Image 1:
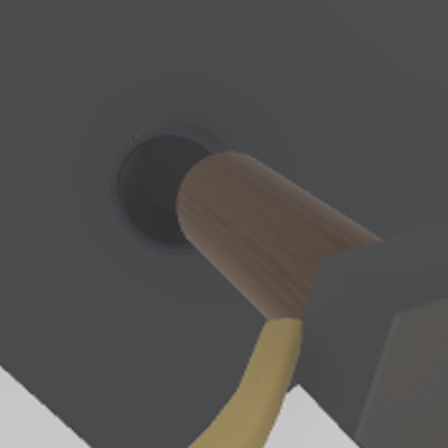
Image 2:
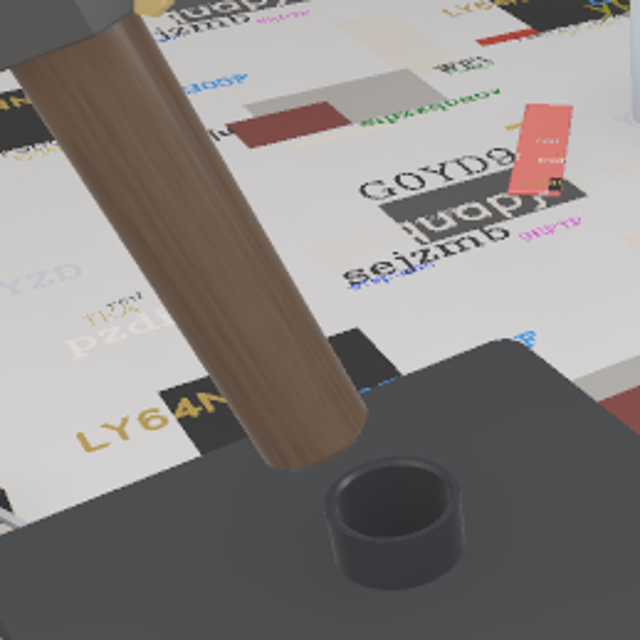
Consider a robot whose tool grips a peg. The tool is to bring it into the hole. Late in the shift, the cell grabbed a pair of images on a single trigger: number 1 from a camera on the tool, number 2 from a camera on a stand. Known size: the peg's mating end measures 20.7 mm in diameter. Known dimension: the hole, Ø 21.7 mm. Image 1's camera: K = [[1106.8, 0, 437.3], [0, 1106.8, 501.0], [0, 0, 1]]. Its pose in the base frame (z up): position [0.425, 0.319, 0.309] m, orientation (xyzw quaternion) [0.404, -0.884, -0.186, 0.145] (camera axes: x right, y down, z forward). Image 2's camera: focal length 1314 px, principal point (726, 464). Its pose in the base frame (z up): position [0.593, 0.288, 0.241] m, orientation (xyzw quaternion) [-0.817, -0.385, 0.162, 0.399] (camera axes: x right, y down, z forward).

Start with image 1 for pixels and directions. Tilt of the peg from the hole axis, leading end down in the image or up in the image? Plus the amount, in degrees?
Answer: 2° up

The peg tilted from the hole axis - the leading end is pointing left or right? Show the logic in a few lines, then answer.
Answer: Leading end at (226, 204)
50 mm back along its center line: (314, 274)
If it were straight, that would be at (206, 270)
The difference has a component of 106.7 px right
At about 6.42 px/mm, that's 106.7 / 6.42 = 16.6 mm
Its back end leans asin(16.6 / 50) = 19° that way, so its leading end points left
=> left
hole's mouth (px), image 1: (173, 193)
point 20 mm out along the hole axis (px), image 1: (162, 214)
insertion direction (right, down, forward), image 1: [-0.11, -0.45, 0.89]
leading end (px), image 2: (320, 441)
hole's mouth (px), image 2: (392, 497)
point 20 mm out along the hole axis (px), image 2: (380, 415)
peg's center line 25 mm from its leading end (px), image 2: (253, 331)
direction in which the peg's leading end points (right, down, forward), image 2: [0.29, 0.76, 0.58]
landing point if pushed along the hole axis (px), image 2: (331, 498)
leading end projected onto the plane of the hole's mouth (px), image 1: (231, 190)

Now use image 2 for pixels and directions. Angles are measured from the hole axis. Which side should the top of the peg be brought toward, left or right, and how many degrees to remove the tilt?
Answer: Right, 18°

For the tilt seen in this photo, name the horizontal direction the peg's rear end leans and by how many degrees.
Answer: Left, 18°
